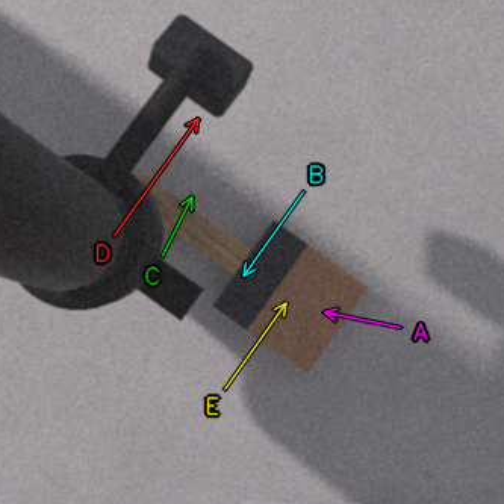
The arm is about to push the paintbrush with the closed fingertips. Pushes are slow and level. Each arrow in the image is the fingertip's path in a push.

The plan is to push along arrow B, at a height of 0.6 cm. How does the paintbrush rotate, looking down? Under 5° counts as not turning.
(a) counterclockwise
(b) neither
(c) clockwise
b
